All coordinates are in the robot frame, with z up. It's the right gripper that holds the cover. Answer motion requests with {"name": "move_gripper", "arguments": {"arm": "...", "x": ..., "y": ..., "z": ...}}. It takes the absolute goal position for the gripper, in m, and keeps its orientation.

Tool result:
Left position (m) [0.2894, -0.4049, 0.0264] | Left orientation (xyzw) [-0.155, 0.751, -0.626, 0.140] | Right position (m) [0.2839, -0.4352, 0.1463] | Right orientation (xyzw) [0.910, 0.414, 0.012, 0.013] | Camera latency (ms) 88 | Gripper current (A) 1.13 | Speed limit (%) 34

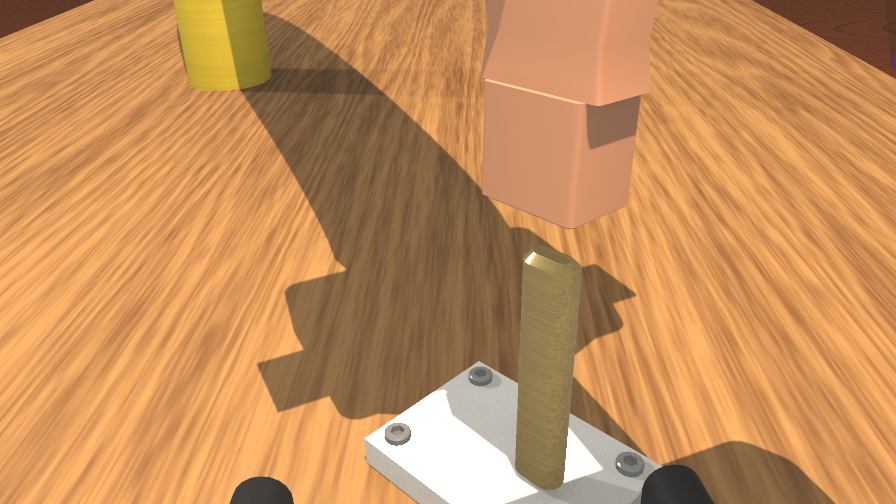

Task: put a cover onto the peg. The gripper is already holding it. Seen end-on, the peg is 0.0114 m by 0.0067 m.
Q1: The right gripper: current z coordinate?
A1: 0.1463
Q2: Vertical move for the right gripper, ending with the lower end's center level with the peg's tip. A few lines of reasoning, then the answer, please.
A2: Now at [0.2839, -0.4352, 0.1463]
Move by [0.0000, 0.0000, -0.0113]
x: 0.2839 + 0.0000 = 0.2839
y: -0.4352 + 0.0000 = -0.4352
z: 0.1463 - 0.0113 = 0.1350
=> {"name": "move_gripper", "arguments": {"arm": "right", "x": 0.2839, "y": -0.4352, "z": 0.1350}}
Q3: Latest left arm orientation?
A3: [-0.155, 0.751, -0.626, 0.140]
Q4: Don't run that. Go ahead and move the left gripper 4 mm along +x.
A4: {"name": "move_gripper", "arguments": {"arm": "left", "x": 0.2934, "y": -0.4049, "z": 0.0264}}
